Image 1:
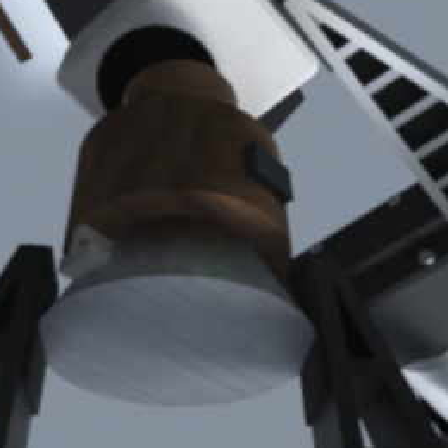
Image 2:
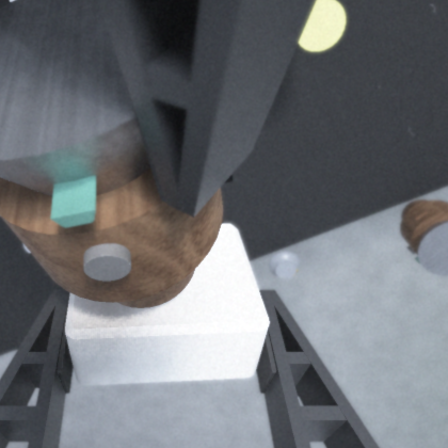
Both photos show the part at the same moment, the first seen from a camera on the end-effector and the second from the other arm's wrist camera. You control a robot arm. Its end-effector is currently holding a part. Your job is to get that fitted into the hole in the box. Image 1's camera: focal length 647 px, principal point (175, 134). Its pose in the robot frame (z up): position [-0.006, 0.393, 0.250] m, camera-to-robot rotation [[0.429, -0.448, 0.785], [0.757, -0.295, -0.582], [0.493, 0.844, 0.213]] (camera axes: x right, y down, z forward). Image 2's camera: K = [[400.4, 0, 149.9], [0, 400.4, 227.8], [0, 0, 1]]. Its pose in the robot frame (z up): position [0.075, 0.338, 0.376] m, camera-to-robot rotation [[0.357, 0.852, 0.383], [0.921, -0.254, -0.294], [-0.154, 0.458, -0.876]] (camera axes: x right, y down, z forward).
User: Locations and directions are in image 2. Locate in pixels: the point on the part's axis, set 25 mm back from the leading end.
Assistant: (125, 210)

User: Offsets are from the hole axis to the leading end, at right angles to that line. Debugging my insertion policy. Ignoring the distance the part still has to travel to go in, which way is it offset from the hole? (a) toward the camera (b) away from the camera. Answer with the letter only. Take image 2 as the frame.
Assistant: a

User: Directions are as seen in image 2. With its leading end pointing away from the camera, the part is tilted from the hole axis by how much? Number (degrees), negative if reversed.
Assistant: 14

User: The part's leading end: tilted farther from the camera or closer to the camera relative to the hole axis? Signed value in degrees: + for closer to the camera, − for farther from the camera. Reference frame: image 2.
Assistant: -14

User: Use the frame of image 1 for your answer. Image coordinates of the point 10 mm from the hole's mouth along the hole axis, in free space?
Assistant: (156, 99)

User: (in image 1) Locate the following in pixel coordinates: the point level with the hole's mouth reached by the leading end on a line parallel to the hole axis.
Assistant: (180, 93)

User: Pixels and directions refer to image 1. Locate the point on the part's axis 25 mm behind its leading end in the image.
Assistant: (178, 176)

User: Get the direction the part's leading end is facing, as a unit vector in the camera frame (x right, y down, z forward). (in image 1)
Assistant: [0.02, -0.72, 0.70]

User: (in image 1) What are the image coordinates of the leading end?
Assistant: (180, 102)

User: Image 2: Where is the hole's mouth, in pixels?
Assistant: (138, 263)

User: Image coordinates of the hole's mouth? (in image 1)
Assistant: (157, 84)

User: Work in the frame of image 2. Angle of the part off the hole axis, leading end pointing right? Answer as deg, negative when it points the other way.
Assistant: 12

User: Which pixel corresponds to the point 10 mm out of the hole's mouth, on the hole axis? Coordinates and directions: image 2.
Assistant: (138, 238)

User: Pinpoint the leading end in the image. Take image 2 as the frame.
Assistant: (147, 264)

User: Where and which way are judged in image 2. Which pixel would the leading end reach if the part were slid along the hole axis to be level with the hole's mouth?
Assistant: (147, 276)

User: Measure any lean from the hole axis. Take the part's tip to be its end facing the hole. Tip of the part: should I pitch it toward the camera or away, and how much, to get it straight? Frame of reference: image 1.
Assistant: Away, 18°

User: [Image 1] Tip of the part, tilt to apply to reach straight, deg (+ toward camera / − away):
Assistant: -18°
